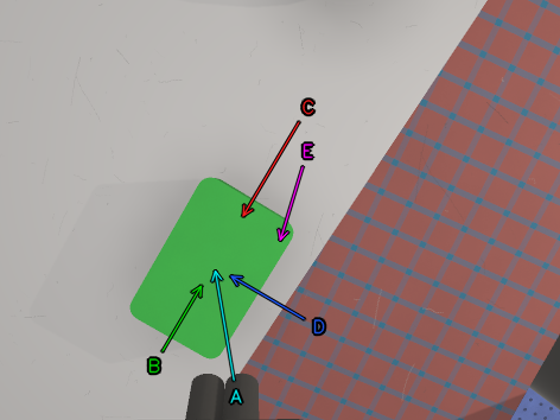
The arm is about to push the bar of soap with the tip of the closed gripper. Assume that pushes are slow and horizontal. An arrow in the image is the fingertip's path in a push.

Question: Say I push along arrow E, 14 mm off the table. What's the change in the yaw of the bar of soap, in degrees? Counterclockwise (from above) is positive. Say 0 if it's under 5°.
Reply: -19

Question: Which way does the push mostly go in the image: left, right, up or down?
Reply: down
